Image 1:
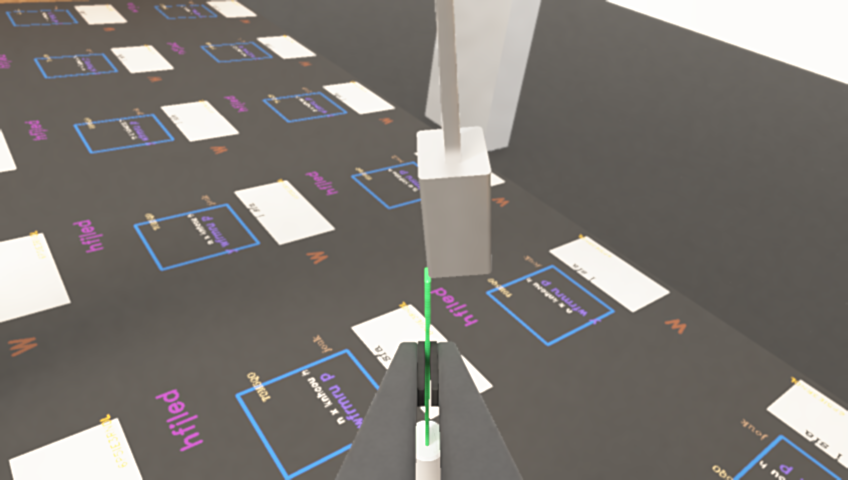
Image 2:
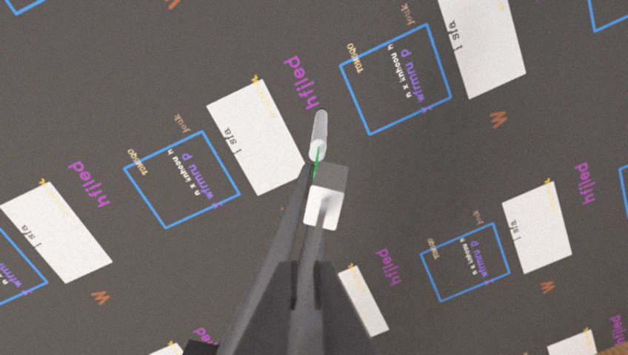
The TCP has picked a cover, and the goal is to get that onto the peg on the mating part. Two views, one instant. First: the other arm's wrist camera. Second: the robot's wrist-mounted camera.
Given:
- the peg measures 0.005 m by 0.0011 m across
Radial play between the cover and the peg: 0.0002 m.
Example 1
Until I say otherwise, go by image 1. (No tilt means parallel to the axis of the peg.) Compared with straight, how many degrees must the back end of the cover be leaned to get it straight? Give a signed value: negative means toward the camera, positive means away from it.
+8°

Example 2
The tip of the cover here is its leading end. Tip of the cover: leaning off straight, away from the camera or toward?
Away

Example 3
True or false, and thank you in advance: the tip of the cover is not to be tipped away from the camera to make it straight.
True

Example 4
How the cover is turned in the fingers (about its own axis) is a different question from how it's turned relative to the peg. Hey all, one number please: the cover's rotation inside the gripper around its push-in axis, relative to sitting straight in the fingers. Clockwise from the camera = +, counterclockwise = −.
10°

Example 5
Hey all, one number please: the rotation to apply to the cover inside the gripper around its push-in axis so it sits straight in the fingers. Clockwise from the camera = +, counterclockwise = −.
-10°

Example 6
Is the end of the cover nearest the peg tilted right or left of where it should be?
right

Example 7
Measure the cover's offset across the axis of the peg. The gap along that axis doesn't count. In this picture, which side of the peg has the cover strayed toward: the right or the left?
It has strayed toward the right.

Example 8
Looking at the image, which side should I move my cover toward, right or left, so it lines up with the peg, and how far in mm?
Left, 6 mm

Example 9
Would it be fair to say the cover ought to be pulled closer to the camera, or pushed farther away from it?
pulled
